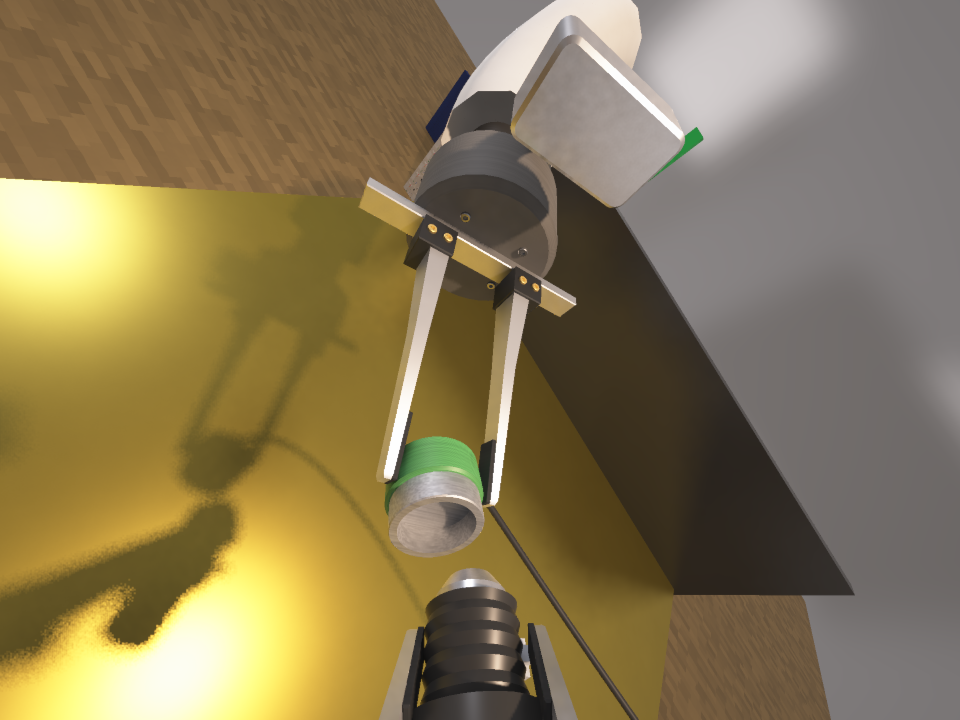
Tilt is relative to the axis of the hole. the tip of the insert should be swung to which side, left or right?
left
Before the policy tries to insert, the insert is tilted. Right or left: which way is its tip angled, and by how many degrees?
Right, 6 degrees
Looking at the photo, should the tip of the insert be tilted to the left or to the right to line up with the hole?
To the left.
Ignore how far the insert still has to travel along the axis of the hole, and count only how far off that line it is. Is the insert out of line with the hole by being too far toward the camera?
No
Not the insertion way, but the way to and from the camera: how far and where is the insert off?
17 mm too far from the camera
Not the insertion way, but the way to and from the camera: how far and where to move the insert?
17 mm closer to the camera
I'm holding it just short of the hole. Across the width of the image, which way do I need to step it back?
To the left.
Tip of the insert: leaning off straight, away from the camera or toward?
Toward
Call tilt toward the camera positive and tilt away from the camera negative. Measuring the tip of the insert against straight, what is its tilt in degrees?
+2°
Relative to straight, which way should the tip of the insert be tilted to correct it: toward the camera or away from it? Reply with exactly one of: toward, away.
away
